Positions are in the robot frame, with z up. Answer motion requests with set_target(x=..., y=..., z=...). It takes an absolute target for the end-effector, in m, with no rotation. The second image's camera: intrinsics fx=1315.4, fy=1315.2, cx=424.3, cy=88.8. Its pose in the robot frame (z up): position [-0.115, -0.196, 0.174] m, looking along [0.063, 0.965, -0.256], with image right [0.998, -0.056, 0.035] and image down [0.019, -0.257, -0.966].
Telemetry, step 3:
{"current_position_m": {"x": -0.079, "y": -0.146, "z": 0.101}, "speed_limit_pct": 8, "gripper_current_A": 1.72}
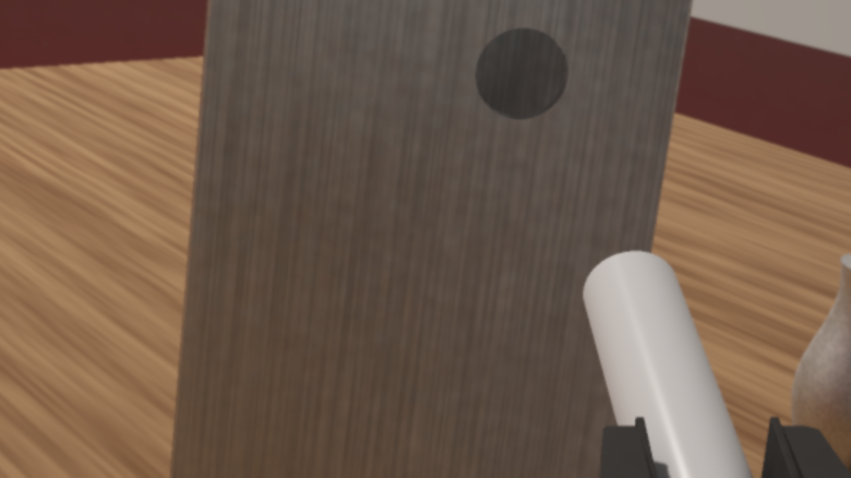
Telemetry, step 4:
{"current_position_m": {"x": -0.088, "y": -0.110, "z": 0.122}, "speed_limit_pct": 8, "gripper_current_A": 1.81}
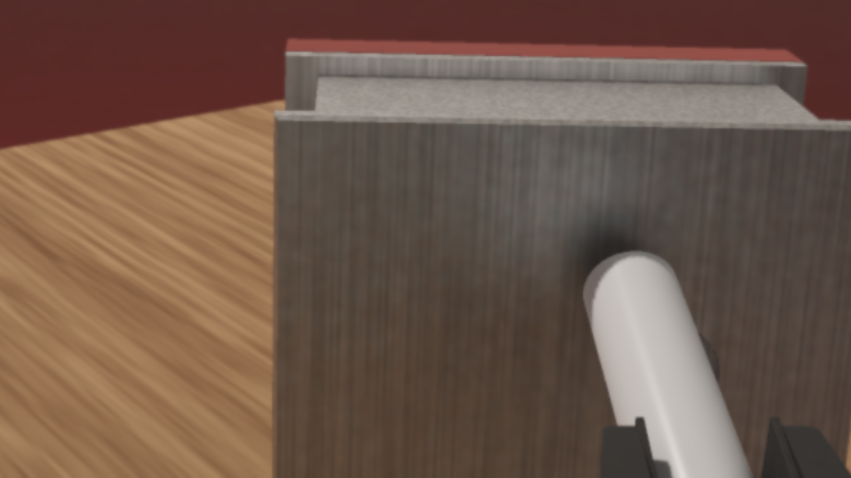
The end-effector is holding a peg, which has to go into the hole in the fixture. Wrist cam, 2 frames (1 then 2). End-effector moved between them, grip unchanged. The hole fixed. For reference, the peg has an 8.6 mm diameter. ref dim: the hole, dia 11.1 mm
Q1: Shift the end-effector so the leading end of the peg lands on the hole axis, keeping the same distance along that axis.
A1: set_target(x=-0.083, y=-0.110, z=0.111)

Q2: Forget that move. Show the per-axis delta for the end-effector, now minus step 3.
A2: {"x": -0.009, "y": 0.036, "z": 0.021}

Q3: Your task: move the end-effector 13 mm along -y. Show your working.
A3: Now at {"x": -0.088, "y": -0.110, "z": 0.122}
Move by {"x": 0.000, "y": -0.013, "z": 0.000}
x: -0.088 + 0.000 = -0.088
y: -0.110 - 0.013 = -0.123
z: 0.122 + 0.000 = 0.122
Answer: set_target(x=-0.088, y=-0.123, z=0.122)
